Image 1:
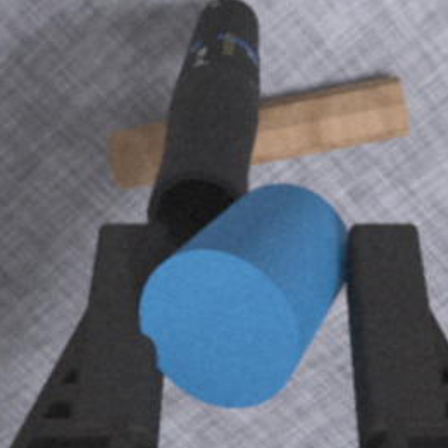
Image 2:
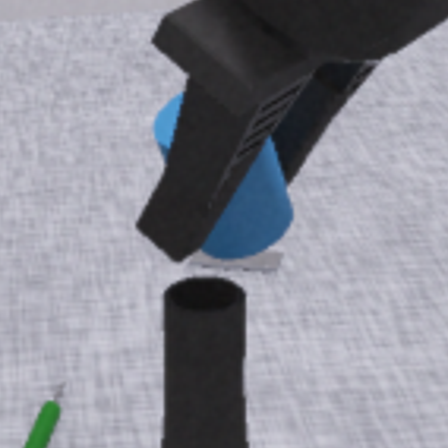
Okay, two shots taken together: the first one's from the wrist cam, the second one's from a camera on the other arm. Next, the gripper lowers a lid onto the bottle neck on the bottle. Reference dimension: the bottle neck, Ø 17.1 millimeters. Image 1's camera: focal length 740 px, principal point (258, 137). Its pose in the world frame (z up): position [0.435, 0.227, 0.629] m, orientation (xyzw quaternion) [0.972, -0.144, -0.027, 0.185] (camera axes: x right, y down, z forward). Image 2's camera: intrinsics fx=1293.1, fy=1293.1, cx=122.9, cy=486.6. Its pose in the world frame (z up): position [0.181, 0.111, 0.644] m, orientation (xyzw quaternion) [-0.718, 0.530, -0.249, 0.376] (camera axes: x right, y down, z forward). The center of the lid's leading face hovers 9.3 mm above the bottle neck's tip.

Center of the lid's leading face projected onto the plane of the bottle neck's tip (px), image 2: (243, 266)

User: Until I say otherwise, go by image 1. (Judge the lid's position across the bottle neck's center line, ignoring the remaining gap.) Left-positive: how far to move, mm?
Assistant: 14.9 mm
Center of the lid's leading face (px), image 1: (287, 246)
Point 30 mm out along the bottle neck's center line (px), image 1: (179, 324)
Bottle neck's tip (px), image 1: (197, 217)
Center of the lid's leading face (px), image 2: (244, 225)

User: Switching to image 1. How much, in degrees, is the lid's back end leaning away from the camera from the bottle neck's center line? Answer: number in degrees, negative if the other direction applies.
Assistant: -6.4

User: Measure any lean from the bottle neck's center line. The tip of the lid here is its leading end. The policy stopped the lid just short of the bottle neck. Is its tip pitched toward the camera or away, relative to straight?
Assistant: Its tip is pitched away from the camera.
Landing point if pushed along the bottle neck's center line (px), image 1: (285, 219)
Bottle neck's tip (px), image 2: (204, 294)
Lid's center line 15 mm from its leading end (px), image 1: (254, 286)

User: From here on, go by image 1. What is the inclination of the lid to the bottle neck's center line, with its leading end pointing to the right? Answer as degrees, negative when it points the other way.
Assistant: 20.3
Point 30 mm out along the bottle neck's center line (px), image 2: (203, 153)
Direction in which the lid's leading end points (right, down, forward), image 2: [0.33, 0.62, 0.71]

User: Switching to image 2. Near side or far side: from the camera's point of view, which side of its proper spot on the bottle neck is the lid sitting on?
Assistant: Far side

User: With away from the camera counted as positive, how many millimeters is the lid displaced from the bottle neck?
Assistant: 12.5 mm
